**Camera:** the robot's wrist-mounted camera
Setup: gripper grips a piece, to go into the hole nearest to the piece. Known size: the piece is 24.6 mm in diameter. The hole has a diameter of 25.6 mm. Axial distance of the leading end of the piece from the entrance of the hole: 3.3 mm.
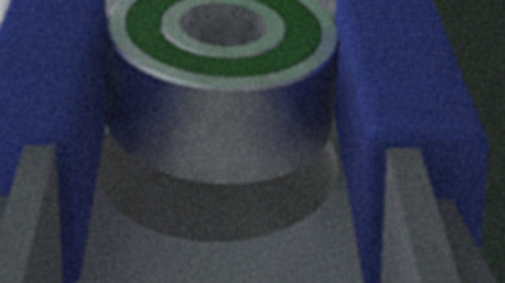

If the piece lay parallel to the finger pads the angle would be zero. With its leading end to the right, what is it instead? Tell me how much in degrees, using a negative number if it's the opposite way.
-3
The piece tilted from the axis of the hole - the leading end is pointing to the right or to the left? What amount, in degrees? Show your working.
Leading end at x=218, y=111
10 mm back along its center line: x=222, y=28
If it were straight, that would be at x=217, y=29
The difference has a component of 5.1 px to the right
At about 9.46 px/mm, that's 5.1 / 9.46 = 0.5 mm
Its tail end leans asin(0.5 / 10) = 3° that way, so its leading end points to the left
Final answer: 3° left
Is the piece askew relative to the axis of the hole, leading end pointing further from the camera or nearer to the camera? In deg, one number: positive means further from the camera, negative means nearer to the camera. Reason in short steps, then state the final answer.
If it were straight, the piece would be seen about 56° from end-on
It's seen about 57° from end-on
Its tail end leans 57 - 56 = 1° further from the camera, so its leading end points nearer to the camera
Final answer: -1
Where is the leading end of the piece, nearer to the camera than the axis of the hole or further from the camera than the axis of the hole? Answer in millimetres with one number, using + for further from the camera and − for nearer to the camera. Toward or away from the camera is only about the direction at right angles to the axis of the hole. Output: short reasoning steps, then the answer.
Leading end at x=218, y=111, hole at x=216, y=158
Gap along the axis ≈ 3.3 mm
Pushed straight in, it lands at x=218, y=137
Its miss has a component of 20.4 px further from the camera
Scale that way ≈ 5.68 px/mm
Offset = 20.4 / 5.68 = 3.6 mm
Final answer: 3.6
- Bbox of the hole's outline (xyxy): [95, 91, 337, 241]
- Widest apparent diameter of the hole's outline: 242 px
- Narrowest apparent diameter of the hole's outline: 150 px
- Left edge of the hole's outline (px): x=95, y=157
